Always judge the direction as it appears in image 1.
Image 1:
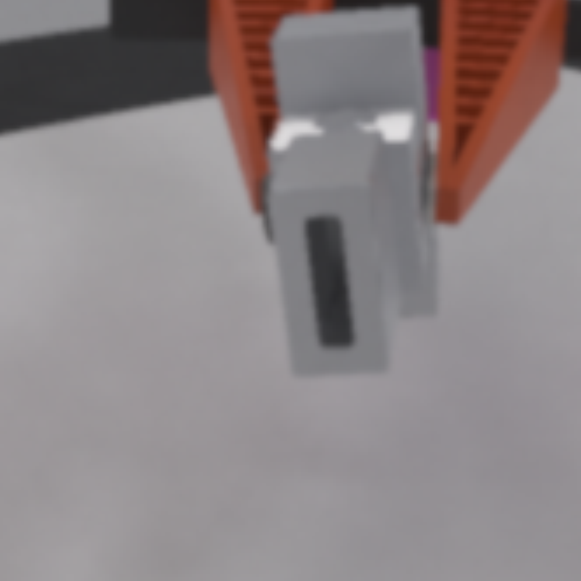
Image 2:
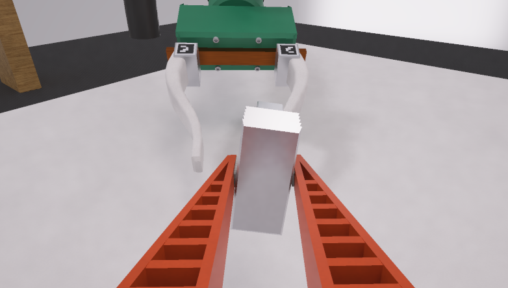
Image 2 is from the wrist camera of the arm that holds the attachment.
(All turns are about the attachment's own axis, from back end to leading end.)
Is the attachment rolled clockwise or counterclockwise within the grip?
counterclockwise
